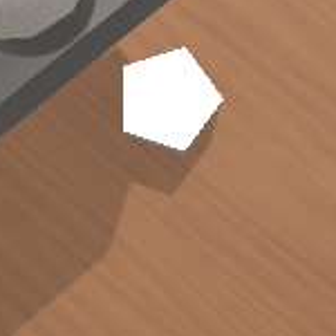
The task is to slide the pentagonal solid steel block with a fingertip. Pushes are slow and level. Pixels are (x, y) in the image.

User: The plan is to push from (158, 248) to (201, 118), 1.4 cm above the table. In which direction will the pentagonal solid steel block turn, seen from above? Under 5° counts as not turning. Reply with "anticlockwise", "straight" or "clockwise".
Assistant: anticlockwise
